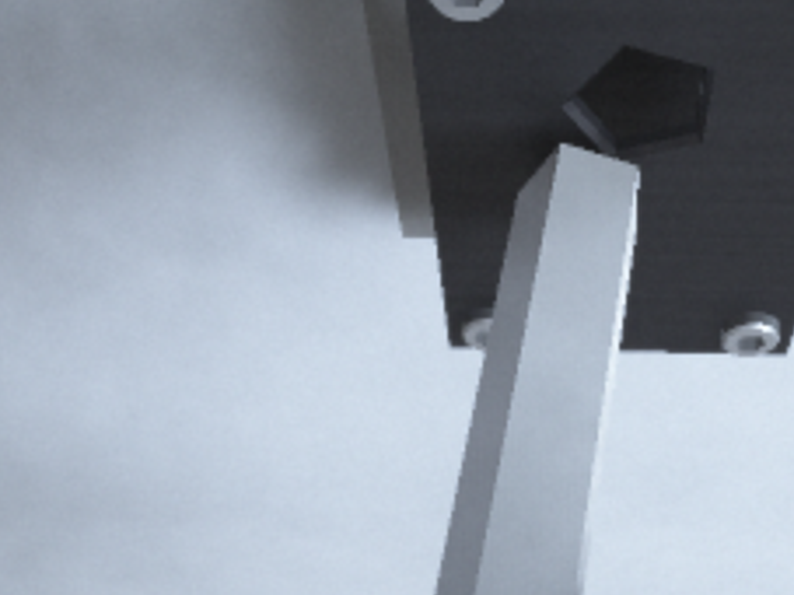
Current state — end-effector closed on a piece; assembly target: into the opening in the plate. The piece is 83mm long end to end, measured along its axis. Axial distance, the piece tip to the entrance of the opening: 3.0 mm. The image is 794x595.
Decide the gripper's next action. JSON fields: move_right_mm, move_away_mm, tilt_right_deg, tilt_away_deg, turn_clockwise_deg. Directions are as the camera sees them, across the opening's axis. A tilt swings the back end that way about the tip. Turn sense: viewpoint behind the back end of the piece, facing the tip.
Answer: {"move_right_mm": 5.5, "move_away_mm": -8.1, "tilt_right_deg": 5, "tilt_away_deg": 8, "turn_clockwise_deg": 4}
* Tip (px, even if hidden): [583, 193]
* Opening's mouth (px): [642, 107]
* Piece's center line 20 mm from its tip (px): [557, 346]
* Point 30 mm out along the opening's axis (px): [637, 383]
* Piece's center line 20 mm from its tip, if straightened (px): [577, 365]
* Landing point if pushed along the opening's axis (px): [584, 169]
